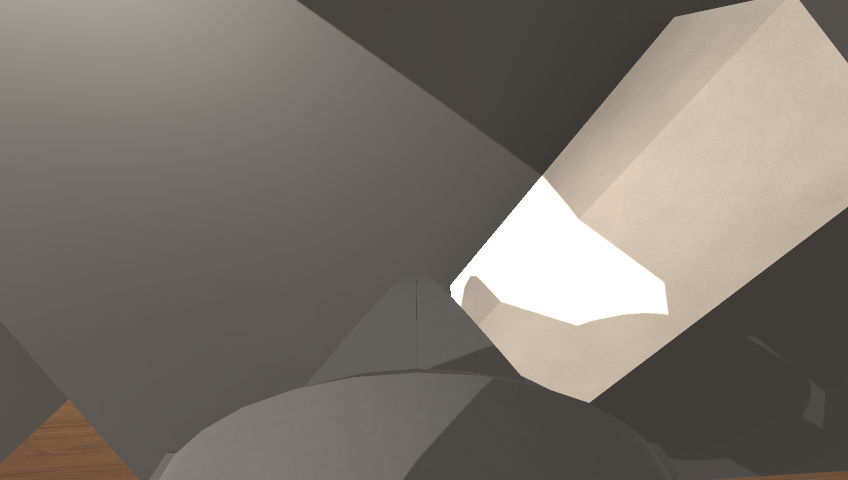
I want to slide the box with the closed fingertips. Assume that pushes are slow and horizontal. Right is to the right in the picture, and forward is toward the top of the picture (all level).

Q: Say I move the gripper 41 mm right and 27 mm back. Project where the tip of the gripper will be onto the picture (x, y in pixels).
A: (518, 332)

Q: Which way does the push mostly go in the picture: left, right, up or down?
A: right

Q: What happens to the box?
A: It slides, and turns counterclockwise by about 15° (seen from above).

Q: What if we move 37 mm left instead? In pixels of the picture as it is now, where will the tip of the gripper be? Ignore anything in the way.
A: (313, 280)

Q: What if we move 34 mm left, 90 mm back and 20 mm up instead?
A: (341, 476)

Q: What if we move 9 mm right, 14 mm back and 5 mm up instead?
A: (440, 318)

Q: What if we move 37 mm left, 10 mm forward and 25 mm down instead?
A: (327, 226)
